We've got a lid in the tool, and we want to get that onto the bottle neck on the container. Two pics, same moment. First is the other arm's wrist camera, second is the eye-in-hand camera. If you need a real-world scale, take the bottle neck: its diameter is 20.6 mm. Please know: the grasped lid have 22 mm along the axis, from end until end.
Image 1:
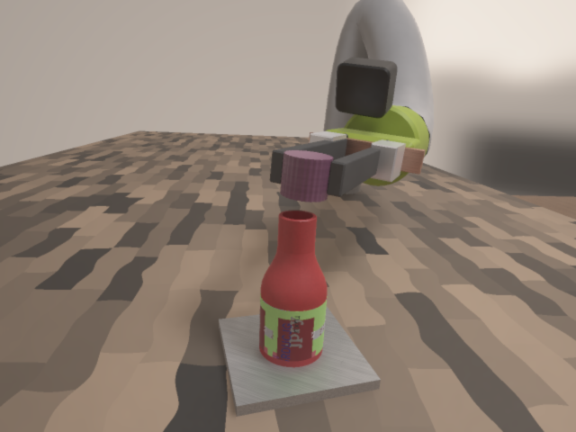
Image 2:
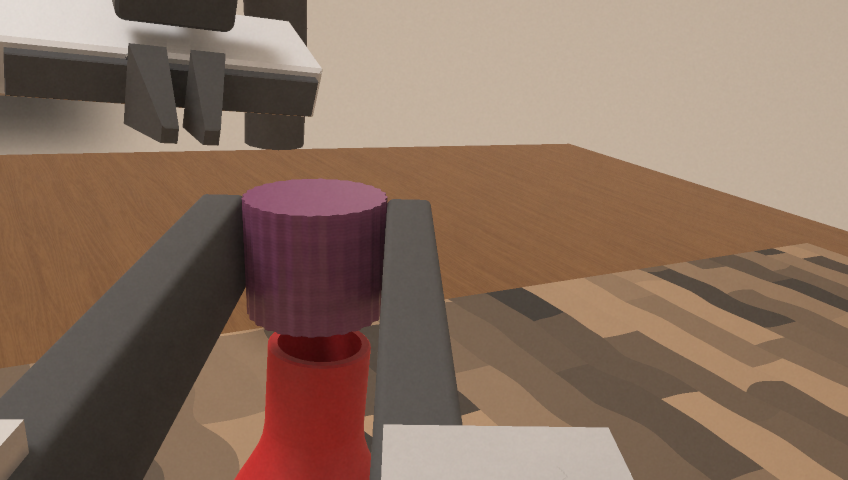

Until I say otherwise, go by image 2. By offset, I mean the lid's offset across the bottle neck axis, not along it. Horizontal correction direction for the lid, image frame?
right
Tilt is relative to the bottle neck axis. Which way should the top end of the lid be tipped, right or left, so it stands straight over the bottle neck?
It should be tipped right.
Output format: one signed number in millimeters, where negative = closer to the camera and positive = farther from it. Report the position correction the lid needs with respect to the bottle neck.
5.4
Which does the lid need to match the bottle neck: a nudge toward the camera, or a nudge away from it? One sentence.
It needs a nudge away from the camera.
